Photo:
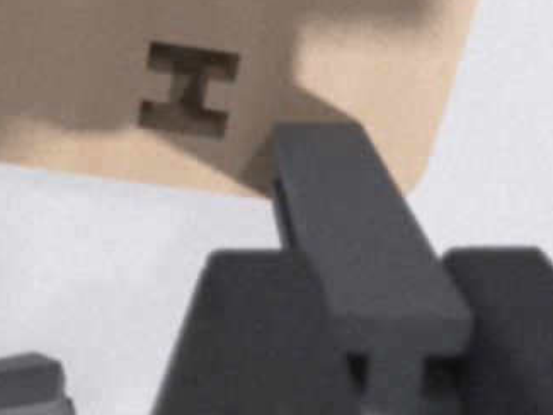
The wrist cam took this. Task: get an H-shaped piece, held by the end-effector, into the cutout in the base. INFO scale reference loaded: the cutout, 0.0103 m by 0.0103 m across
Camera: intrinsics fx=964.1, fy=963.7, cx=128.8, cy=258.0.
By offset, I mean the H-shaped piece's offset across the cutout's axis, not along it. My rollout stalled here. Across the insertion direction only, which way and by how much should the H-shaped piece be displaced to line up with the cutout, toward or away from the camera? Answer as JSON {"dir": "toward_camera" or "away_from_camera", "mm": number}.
{"dir": "toward_camera", "mm": 13.0}
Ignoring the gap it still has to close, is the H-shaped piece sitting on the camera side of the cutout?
No
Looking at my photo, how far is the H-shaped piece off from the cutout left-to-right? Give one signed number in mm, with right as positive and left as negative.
+11.5 mm
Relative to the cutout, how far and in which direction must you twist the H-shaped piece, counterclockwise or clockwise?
Twist it 9° clockwise.
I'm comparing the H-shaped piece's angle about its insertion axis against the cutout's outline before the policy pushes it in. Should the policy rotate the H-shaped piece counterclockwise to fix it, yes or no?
No.
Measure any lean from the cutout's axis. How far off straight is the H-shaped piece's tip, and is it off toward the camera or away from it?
3°, away from the camera
